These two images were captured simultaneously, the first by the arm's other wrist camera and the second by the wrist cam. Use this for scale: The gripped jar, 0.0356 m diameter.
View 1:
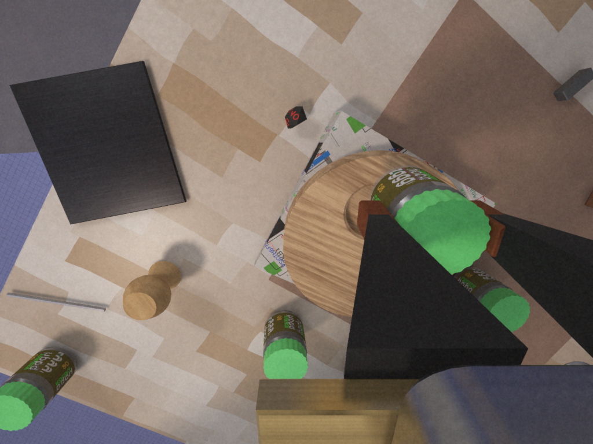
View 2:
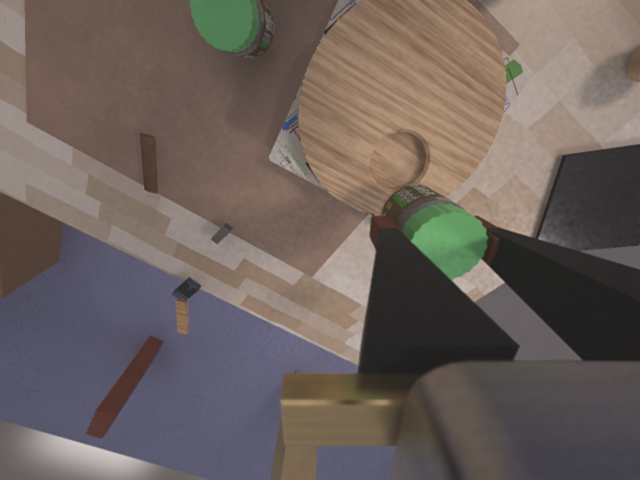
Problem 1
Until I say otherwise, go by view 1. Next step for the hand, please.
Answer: Shift the gripped jar 1.9 mm to the left and 24.4 mm toward the bottom of the picture. Then guide it straight in.
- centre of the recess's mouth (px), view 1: (375, 213)
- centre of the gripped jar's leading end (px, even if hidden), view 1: (400, 197)
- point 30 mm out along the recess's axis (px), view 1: (387, 232)
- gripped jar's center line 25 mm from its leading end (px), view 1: (418, 215)
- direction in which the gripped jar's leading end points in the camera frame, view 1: [0.00, -0.41, 0.91]
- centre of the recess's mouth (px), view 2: (398, 162)
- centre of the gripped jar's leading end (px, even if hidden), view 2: (407, 211)
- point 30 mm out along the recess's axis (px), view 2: (413, 169)
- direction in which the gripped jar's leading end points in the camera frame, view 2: [0.00, -0.41, 0.91]
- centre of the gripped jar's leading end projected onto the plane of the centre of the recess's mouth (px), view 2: (391, 196)
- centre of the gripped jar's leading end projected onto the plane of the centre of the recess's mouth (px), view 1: (382, 178)
